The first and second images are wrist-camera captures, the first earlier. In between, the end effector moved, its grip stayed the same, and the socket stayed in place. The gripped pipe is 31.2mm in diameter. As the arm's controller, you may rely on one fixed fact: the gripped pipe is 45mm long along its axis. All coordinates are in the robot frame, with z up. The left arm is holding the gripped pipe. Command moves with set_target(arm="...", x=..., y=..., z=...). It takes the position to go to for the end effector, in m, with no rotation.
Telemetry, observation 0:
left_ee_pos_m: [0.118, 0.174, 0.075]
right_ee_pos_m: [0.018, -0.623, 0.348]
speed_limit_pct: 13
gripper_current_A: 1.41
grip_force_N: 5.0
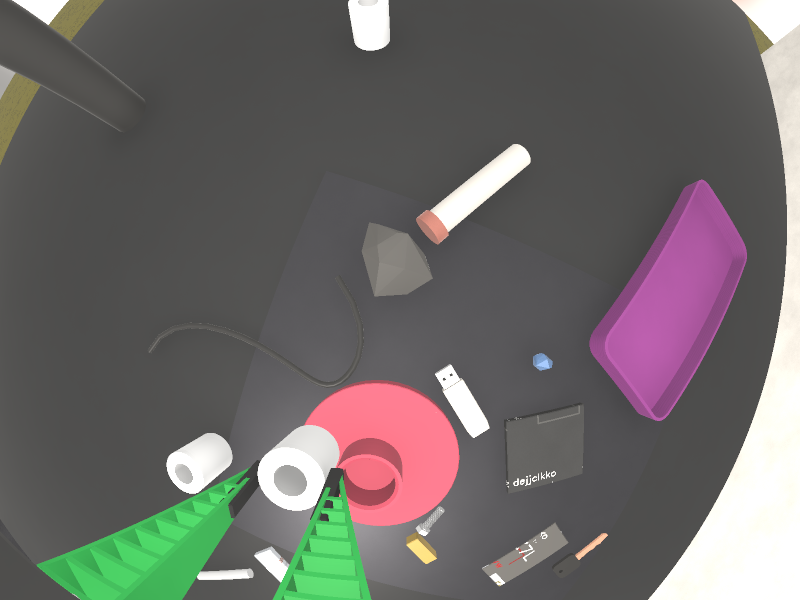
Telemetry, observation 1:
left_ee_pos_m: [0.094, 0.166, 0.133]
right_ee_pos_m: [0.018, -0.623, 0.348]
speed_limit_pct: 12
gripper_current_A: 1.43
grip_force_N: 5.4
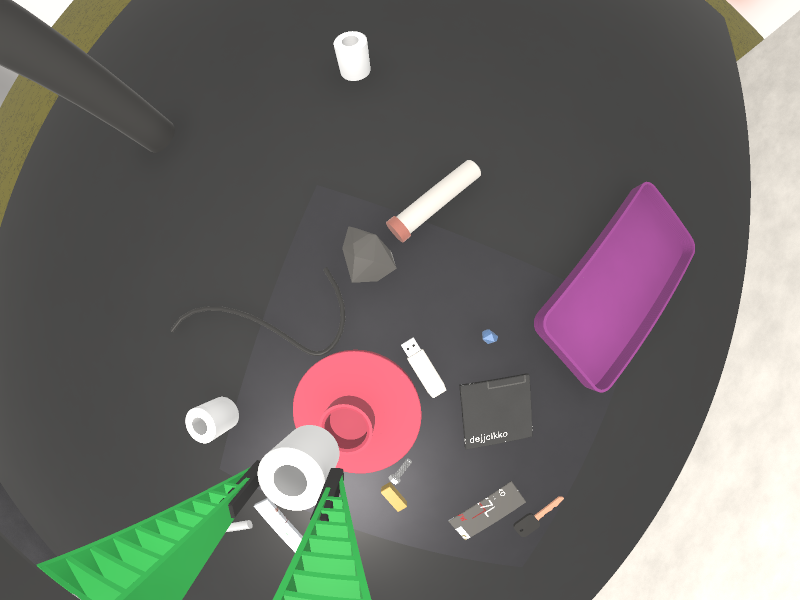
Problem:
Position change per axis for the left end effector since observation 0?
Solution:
[-0.024, -0.008, 0.058]
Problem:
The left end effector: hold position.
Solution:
set_target(arm="left", x=0.094, y=0.166, z=0.133)
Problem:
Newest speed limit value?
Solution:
12%
